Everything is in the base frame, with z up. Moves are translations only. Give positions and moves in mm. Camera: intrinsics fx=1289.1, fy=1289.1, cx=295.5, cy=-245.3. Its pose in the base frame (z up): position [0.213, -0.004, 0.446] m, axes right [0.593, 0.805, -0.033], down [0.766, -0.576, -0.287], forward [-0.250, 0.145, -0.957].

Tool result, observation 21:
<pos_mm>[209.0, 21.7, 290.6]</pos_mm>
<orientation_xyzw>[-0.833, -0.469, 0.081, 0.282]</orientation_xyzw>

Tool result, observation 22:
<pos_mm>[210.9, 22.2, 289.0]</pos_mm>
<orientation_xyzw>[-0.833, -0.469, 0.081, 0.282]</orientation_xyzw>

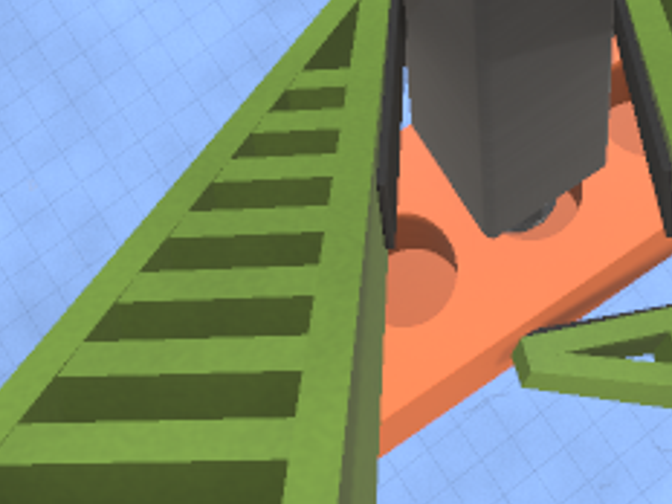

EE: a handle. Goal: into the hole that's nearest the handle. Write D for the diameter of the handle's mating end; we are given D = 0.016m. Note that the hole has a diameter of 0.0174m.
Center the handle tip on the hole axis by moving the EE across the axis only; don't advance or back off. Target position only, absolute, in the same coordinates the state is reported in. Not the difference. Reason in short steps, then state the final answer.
Now at [210.9, 22.2, 289.0]
Move by [1.6, 2.5, 0.4]
x: 210.9 + 1.6 = 212.5
y: 22.2 + 2.5 = 24.7
z: 289.0 + 0.4 = 289.4
Answer: [212.5, 24.7, 289.4]
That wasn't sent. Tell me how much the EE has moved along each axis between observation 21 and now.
[1.9, 0.5, -1.6]
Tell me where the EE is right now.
[210.9, 22.2, 289.0]
